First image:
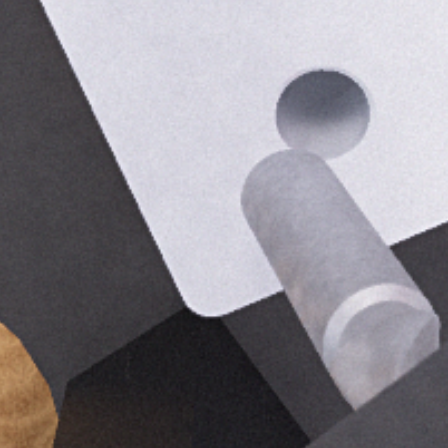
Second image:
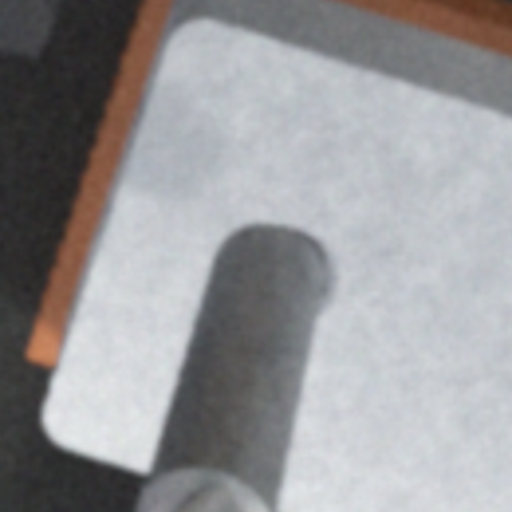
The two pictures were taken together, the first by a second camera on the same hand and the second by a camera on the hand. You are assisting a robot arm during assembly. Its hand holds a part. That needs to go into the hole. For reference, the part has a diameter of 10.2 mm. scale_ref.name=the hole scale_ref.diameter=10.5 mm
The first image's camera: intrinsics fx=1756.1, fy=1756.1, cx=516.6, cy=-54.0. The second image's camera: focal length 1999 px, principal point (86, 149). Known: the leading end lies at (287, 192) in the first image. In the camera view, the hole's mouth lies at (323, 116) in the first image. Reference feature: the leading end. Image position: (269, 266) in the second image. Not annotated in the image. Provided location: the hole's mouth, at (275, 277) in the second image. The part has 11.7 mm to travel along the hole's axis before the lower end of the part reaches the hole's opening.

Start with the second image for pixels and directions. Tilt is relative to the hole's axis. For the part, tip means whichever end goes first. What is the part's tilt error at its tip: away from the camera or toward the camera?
The tip is off by 9° toward the camera.

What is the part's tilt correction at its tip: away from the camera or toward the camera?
The tip needs 9° away from the camera.

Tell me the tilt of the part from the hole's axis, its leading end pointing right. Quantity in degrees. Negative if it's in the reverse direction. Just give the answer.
7

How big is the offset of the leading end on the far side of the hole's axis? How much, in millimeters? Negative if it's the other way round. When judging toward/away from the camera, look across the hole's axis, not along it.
-6

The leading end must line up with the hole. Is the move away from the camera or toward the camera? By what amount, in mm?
6 mm away
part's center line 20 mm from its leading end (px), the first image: (332, 264)
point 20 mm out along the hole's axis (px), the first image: (329, 179)
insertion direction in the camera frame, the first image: [-0.14, -0.22, 0.97]
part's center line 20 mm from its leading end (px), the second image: (237, 392)
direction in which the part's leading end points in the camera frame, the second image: [0.21, -0.46, 0.86]
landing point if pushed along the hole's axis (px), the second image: (270, 220)
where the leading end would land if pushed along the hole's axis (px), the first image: (285, 155)
